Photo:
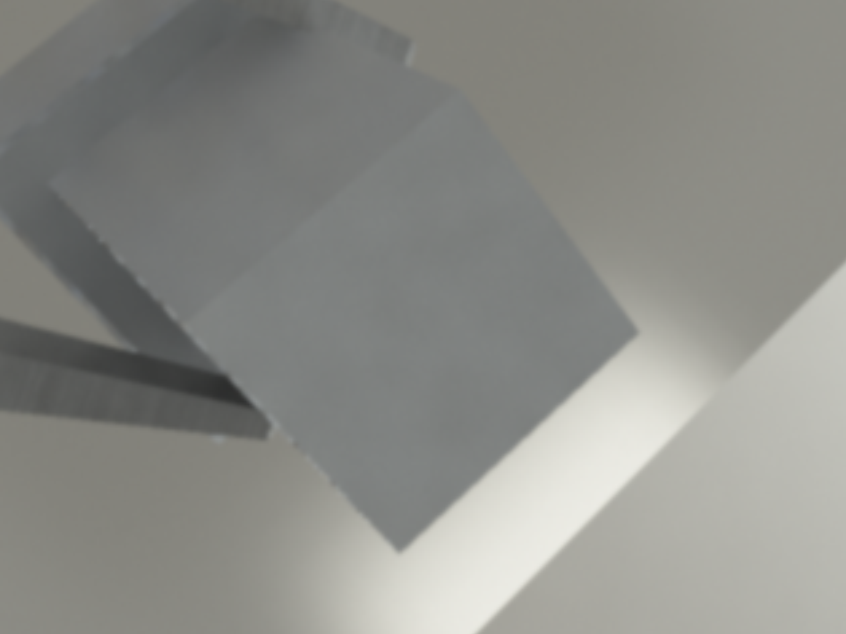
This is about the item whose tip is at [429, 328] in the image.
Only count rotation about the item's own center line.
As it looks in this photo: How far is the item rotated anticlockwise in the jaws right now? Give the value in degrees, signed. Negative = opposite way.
-31
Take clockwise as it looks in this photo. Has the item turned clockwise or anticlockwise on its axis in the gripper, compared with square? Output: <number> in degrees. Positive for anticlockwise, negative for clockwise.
-31
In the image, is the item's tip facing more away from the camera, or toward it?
toward
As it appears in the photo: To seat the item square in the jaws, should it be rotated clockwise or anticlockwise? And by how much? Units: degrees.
anticlockwise, 31°
